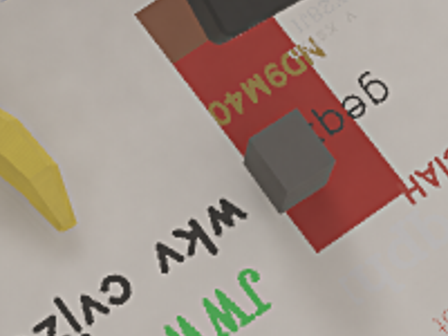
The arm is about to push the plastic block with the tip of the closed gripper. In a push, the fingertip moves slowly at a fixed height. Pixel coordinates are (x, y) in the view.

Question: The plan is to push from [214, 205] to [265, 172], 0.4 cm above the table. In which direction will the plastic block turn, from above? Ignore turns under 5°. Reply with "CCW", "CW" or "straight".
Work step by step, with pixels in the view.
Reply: In the view, it goes mostly right.
The center of mass is at [288, 162]. Projected to the push's height, it's at [285, 171].
The push's line passes above the center of mass.
Pushing right, above the center of mass, turns it clockwise.
Answer: CW
